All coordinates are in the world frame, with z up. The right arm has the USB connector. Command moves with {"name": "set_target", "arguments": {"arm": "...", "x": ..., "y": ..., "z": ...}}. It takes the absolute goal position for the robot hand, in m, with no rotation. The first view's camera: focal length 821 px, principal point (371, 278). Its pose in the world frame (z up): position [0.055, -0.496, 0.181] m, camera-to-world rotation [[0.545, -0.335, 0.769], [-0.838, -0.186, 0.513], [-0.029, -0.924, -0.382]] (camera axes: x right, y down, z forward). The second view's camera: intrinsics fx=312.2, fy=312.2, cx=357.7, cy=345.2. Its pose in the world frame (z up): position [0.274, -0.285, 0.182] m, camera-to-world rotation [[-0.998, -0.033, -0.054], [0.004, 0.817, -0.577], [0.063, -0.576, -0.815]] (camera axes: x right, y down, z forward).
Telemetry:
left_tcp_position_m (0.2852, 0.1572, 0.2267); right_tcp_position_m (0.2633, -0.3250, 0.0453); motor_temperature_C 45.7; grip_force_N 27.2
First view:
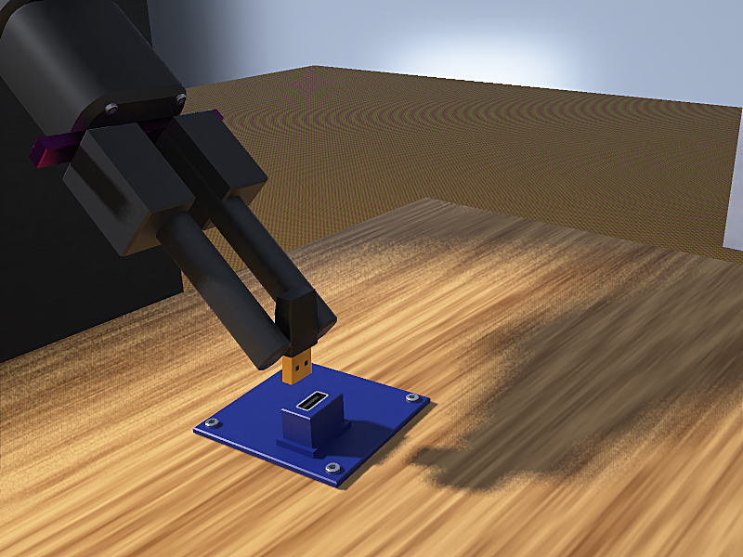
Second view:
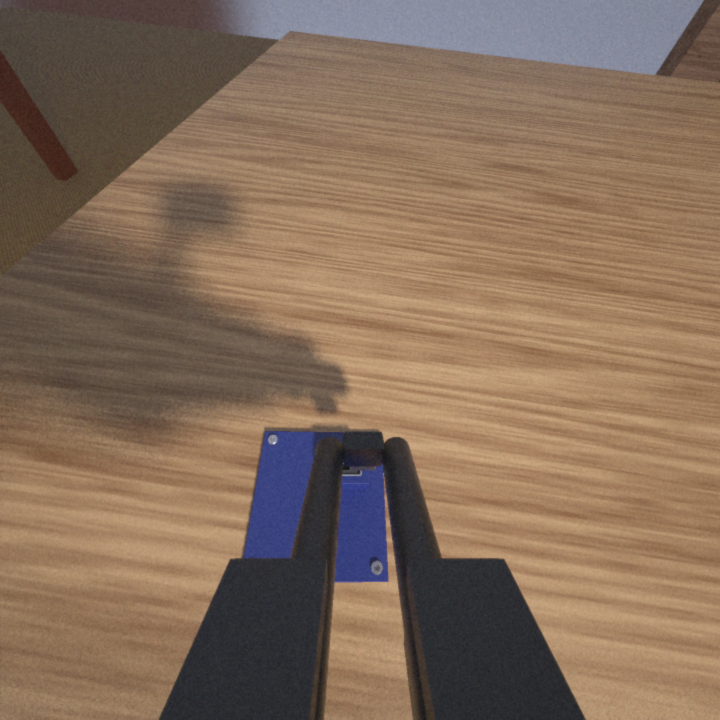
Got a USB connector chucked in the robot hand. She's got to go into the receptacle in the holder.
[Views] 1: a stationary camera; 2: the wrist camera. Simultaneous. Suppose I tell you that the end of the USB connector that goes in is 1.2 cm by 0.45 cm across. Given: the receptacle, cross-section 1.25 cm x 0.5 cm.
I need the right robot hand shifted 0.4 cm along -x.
{"name": "set_target", "arguments": {"arm": "right", "x": 0.2593, "y": -0.3250, "z": 0.0453}}
